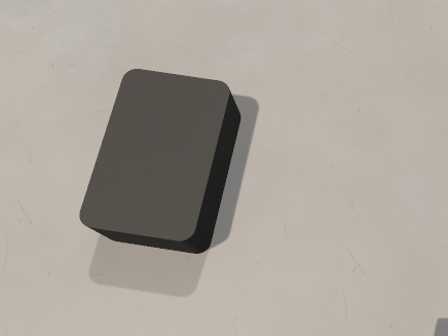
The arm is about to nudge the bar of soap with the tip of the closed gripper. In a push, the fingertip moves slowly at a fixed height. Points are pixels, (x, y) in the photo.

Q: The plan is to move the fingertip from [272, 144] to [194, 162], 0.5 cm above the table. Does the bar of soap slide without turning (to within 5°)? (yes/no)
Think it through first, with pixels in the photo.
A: In the photo, it goes mostly left.
The center of mass is at [167, 161]. Projected to the push's height, it's at [172, 167].
The push's line passes through the center of mass.
Pushing left, through the center of mass, slides it with almost no turn.
Answer: yes
